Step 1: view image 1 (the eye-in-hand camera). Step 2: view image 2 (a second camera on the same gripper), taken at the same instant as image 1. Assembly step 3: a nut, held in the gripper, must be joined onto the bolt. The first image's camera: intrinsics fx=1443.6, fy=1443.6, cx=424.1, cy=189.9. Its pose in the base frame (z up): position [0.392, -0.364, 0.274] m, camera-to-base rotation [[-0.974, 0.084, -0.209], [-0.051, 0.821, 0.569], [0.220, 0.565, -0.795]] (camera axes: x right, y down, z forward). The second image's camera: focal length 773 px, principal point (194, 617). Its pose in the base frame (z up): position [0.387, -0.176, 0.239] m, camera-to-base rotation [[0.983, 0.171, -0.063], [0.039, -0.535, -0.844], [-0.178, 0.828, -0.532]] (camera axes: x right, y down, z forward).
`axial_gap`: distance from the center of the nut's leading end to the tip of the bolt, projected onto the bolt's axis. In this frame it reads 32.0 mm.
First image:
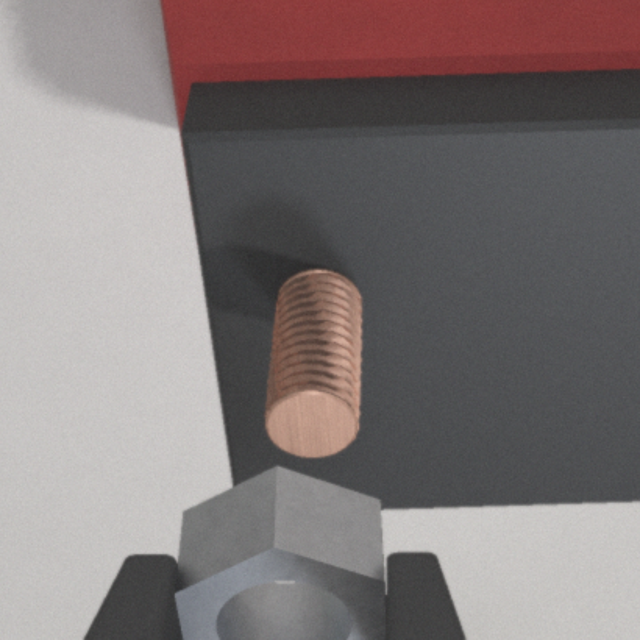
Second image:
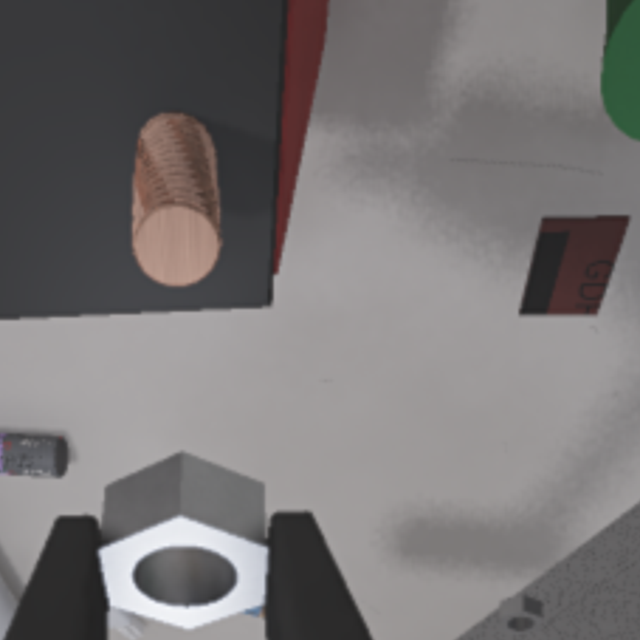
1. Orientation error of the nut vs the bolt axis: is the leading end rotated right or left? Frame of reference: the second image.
Right
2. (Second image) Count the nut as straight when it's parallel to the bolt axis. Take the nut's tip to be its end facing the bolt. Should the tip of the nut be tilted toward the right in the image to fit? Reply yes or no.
no
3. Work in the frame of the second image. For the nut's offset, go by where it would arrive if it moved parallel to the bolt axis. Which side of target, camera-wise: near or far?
Far.
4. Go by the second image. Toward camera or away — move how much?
15.9 mm toward the camera.
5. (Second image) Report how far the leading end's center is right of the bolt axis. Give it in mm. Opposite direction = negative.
0.5
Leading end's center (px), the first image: (286, 541)
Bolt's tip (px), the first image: (311, 426)
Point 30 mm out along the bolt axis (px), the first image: (299, 626)
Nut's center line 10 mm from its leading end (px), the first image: (284, 623)
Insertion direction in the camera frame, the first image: [-0.02, -0.58, 0.81]
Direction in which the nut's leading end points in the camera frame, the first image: [-0.06, -0.58, 0.81]
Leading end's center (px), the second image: (186, 512)
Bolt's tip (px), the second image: (177, 247)
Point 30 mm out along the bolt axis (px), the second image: (179, 404)
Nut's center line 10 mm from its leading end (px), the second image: (184, 576)
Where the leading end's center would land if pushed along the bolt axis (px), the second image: (182, 349)
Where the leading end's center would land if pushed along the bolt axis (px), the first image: (302, 329)
